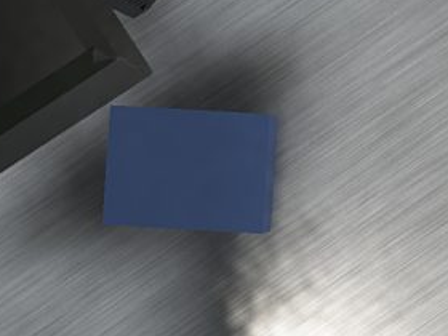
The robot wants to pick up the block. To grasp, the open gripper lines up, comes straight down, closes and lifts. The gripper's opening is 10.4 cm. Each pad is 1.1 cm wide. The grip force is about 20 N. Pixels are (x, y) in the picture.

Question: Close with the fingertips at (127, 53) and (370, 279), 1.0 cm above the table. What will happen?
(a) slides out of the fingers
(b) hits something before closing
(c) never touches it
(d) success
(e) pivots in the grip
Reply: a
